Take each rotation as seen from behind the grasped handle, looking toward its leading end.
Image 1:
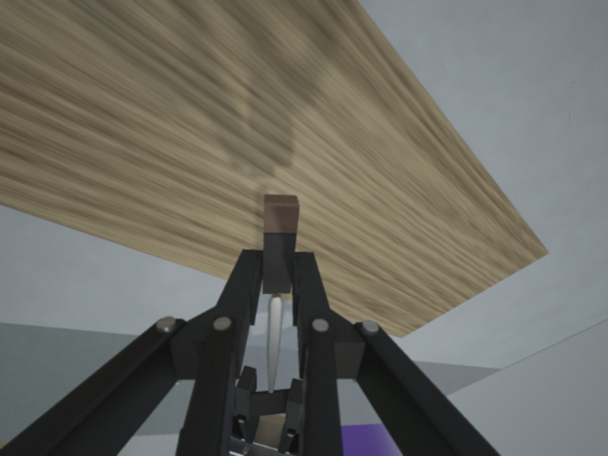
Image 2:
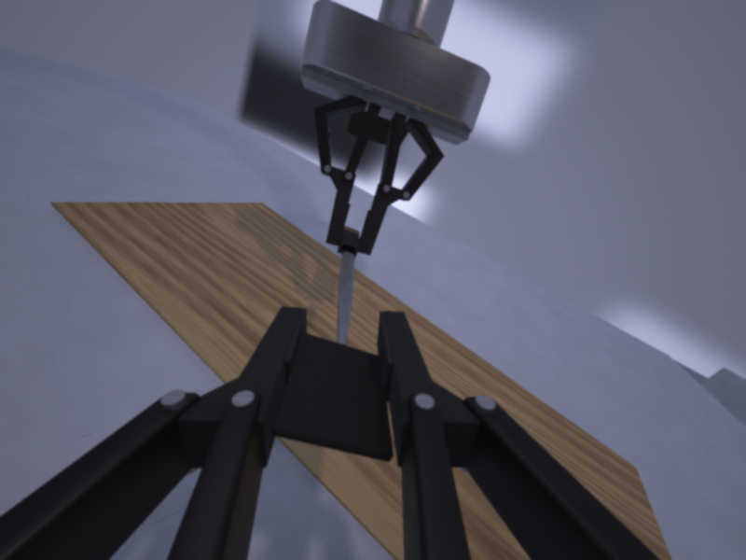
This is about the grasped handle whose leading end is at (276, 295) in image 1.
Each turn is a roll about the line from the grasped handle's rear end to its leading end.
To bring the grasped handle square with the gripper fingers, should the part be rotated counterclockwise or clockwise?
counterclockwise

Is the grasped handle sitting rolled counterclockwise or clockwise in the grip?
clockwise
